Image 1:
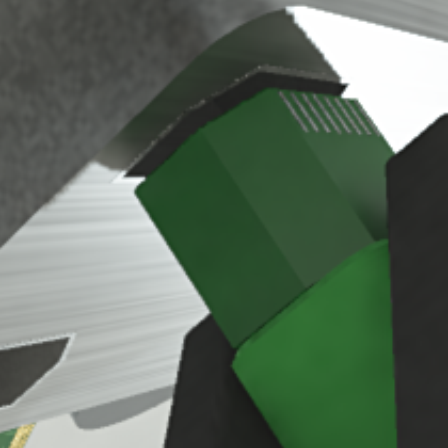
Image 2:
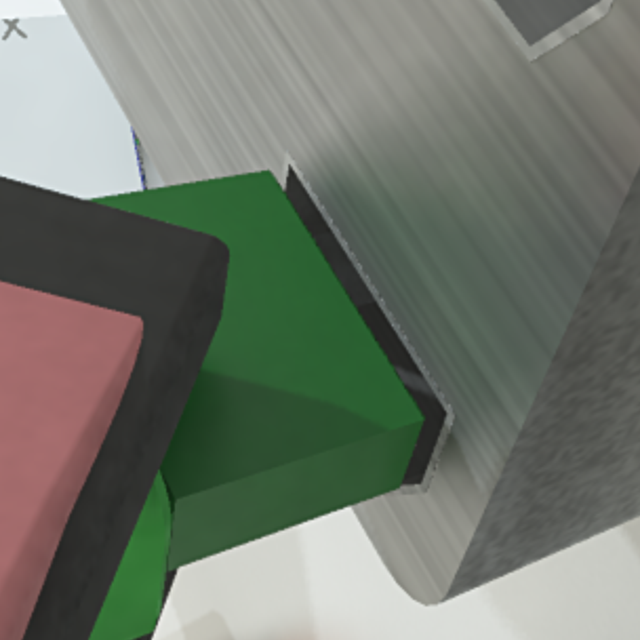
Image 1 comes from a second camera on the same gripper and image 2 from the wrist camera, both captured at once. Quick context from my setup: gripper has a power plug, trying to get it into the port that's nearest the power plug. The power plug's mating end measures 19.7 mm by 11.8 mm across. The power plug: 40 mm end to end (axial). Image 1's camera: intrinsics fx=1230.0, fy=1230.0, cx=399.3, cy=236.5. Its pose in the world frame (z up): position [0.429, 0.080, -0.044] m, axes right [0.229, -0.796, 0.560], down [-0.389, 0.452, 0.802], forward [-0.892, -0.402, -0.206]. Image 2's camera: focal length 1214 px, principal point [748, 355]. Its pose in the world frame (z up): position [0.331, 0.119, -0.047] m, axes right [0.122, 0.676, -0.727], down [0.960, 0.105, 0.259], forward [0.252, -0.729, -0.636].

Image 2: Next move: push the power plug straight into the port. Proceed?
Yes. It's lined up and straight, so slide it straight in.
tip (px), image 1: [260, 140]
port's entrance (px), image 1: [252, 128]
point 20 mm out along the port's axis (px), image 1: [400, 344]
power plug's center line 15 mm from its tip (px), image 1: [370, 302]
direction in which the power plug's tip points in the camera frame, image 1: [-0.56, -0.81, 0.20]
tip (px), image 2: [331, 350]
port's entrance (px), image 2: [348, 345]
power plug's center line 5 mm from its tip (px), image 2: [250, 371]
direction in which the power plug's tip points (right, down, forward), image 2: [0.72, -0.26, 0.64]
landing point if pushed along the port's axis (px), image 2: [348, 345]
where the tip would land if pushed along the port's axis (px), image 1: [252, 128]
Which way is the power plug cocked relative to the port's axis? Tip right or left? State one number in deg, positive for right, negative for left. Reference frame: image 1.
0
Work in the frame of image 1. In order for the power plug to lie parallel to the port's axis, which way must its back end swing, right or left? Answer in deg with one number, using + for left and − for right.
0
